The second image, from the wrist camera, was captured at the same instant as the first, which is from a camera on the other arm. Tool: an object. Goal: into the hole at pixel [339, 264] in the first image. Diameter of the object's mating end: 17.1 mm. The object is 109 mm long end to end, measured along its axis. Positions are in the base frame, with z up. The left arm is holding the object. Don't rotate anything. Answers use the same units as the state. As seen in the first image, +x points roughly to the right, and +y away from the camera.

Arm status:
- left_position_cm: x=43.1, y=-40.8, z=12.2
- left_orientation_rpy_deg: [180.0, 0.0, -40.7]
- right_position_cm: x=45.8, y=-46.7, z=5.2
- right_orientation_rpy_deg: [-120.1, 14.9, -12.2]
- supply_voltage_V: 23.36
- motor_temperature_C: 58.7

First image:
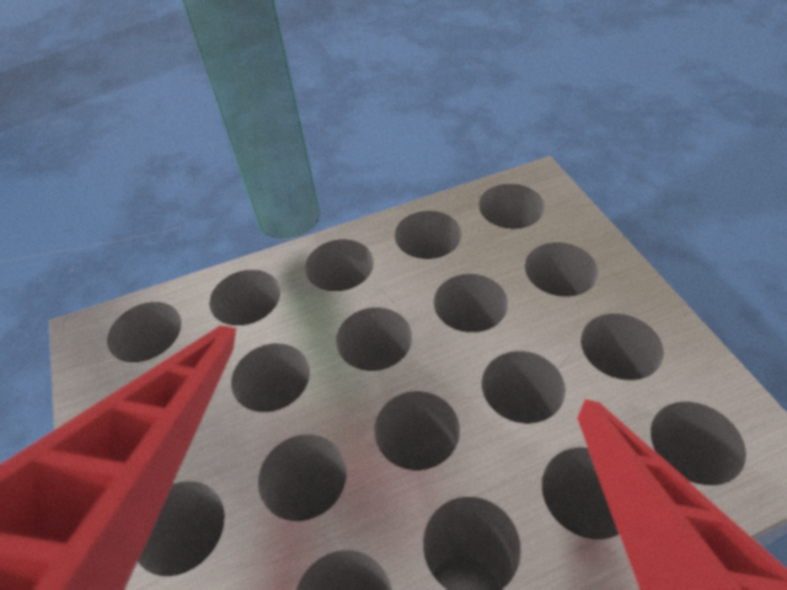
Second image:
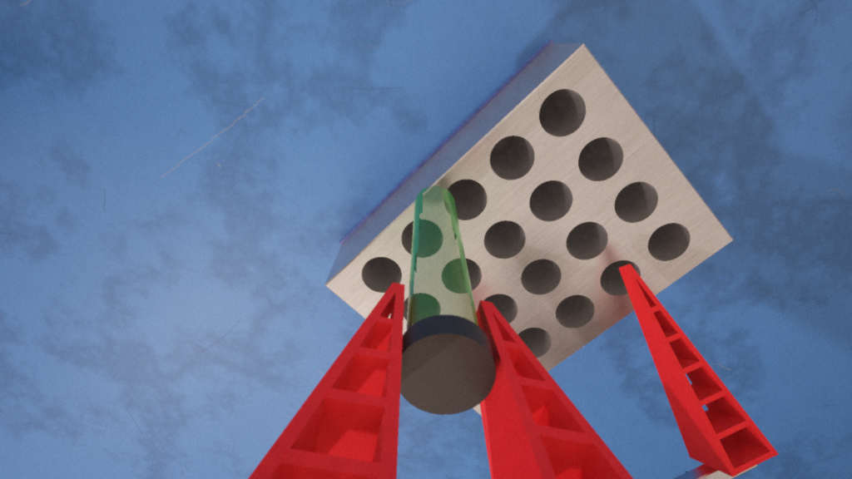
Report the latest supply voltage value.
23.36 V
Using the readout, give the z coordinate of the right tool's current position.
5.2 cm
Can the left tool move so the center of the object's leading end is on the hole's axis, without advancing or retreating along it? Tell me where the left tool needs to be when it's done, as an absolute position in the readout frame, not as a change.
x=44.3, y=-41.6, z=12.2
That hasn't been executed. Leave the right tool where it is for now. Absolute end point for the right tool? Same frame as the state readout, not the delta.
x=45.8, y=-46.7, z=5.2
